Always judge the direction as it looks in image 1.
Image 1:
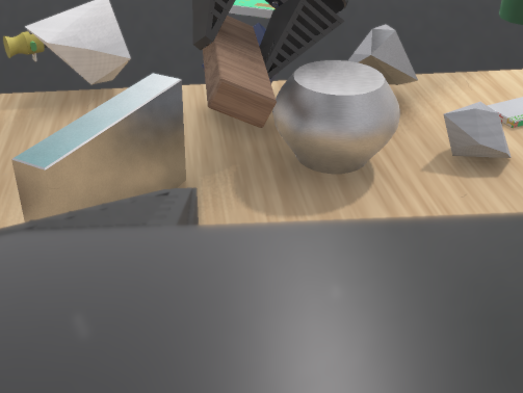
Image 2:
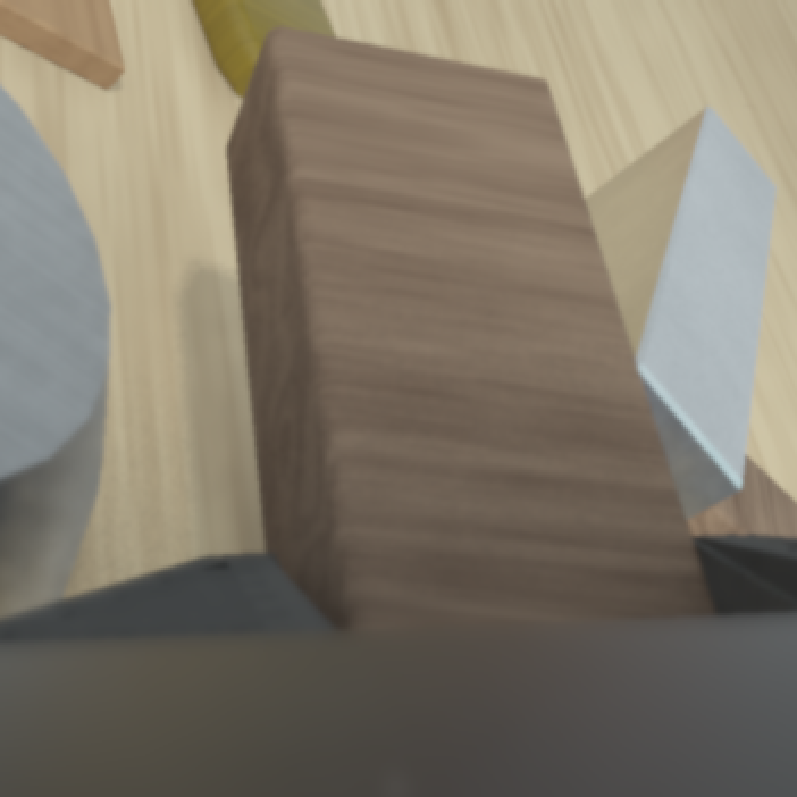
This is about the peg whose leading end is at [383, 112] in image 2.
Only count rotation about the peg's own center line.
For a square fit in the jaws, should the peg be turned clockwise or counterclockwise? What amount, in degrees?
15 degrees clockwise
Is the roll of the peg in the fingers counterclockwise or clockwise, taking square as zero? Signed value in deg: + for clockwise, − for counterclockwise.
-15
